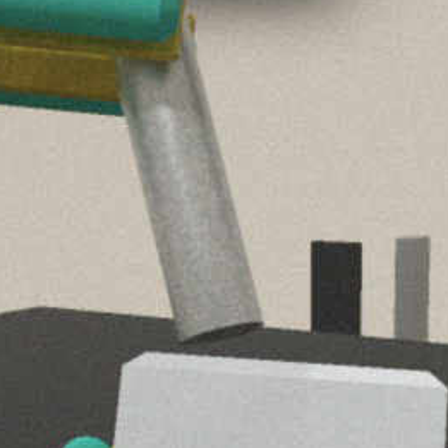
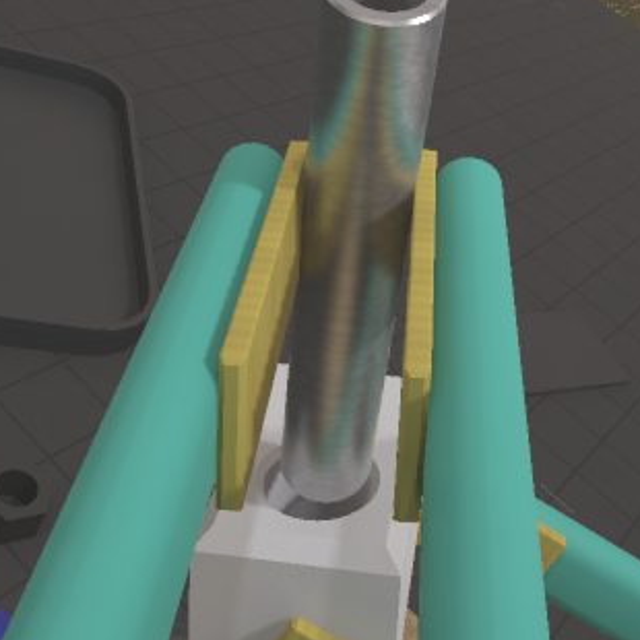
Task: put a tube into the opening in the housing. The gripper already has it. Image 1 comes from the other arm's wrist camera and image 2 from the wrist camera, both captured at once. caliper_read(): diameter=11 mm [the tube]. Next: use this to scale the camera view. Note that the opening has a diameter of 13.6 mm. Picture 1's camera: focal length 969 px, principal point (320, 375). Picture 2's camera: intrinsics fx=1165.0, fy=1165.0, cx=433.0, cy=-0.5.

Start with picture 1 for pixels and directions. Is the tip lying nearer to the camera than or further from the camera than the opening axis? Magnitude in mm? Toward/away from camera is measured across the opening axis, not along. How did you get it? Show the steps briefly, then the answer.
Picture 1: tip at (222, 333), opening at (241, 373)
Picture 2: tip at (325, 460), opening at (317, 476)
Let g be the gap along the axis, d the offset away from picture 1's camera, and s the offset to the right in picture 1
s ≈ -2.9 mm
In picture 1 it looks 4.7 mm out along the axis: 0.99 g - 0.17 d = 4.7
In picture 2 it looks 0.9 mm across the axis (right is positive): -1.0 d + 0.03 s = 0.9
Solving: g = 4.6 mm, d = -1.0 mm
Answer: Nearer, 1.0 mm
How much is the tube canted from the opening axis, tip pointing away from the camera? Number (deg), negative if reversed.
3
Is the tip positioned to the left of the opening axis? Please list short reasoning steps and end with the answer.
Tip at (222, 333), opening at (241, 373)
Gap along the axis ≈ 4.6 mm
Pushed straight in, it lands at (219, 369)
Its miss has a component of 22.6 px to the left
Scale that way ≈ 7.89 px/mm
Offset = 22.6 / 7.89 = 2.9 mm
Answer: Yes
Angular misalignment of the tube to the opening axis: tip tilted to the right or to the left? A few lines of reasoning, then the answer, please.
Tip at (222, 333)
30 mm back along its center line: (167, 112)
If it were straight, that would be at (242, 113)
The difference has a component of 74.7 px to the left
At about 7.68 px/mm, that's 74.7 / 7.68 = 9.7 mm
Its tail end leans asin(9.7 / 30) = 19° that way, so its tip points to the right
Answer: Right
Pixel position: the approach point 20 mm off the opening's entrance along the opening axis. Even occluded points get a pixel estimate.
(254, 223)
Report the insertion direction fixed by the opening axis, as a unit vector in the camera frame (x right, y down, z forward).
[-0.07, 0.98, -0.17]
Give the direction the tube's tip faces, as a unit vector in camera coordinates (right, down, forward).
[0.25, 0.97, -0.08]
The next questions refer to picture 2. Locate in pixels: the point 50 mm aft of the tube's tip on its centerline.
(364, 158)
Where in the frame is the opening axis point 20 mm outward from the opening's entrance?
(324, 336)
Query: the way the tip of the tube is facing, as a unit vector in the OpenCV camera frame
[-0.13, 0.81, 0.57]
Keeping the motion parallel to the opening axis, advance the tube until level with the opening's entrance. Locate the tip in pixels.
(324, 492)
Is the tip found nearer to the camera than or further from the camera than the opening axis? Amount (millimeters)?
Nearer, 2.9 mm
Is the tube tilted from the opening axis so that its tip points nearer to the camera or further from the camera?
Further
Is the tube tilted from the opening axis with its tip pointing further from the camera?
Yes
